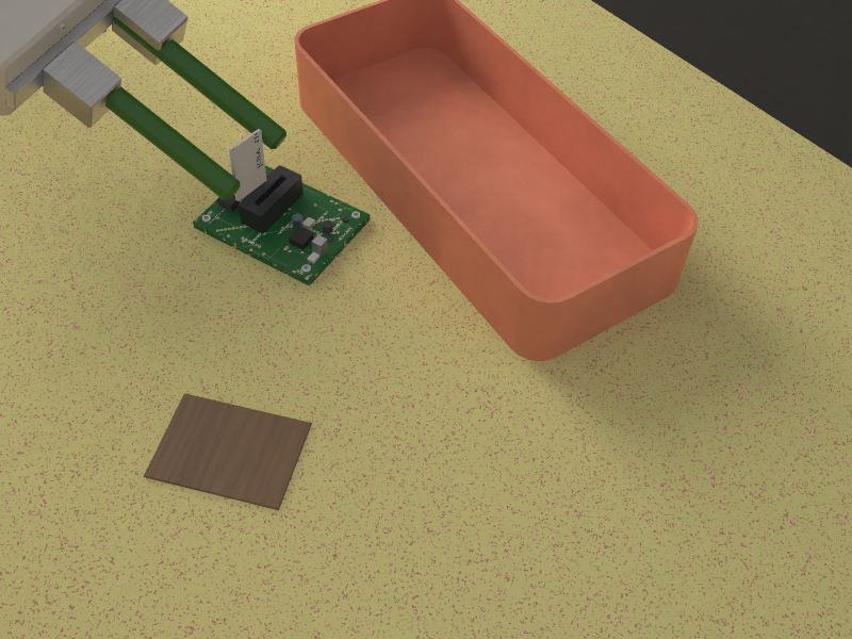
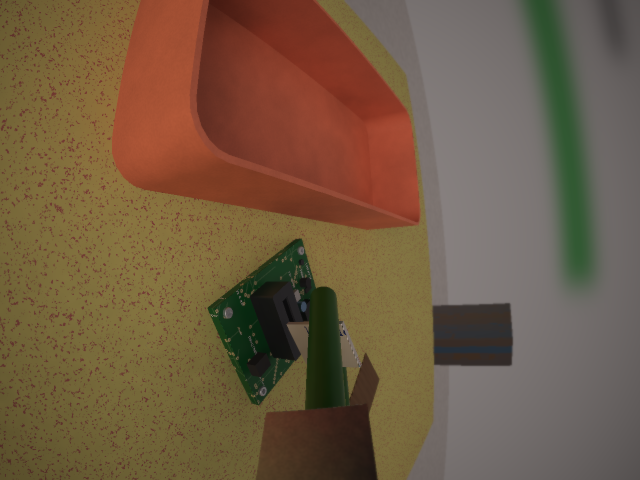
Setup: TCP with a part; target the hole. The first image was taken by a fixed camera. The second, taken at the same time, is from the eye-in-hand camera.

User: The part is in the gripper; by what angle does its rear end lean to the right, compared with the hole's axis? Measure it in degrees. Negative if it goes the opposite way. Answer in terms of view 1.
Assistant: +1
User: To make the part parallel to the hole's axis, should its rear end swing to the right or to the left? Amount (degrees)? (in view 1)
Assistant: Left, 1°
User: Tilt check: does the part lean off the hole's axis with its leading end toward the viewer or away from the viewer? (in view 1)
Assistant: Toward
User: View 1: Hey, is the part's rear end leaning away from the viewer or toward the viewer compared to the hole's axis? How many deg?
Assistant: Away, 10°
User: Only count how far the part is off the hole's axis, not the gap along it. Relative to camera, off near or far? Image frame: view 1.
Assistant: Near
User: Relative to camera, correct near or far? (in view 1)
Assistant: Far
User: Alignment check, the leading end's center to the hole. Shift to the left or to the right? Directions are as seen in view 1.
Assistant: Right
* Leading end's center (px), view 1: (251, 190)
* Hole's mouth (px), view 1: (270, 189)
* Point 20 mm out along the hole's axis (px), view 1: (266, 162)
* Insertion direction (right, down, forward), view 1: [-0.03, 0.62, 0.78]
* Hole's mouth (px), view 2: (292, 322)
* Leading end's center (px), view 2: (297, 343)
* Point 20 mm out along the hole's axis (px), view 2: (328, 324)
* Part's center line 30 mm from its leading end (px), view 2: (348, 345)
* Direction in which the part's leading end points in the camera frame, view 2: [-0.77, 0.16, 0.62]
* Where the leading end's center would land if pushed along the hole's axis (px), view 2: (291, 342)
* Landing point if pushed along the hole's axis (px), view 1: (252, 194)
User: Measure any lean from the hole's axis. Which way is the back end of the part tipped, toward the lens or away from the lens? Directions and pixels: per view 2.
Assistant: Toward the lens
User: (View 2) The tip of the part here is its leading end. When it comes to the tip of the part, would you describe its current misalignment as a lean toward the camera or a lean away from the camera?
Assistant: Away
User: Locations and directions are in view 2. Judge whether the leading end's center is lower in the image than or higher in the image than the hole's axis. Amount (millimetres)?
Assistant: Lower, 10.3 mm
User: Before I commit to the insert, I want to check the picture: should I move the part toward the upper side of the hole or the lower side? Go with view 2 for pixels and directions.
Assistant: Move it toward the upper side in the picture.
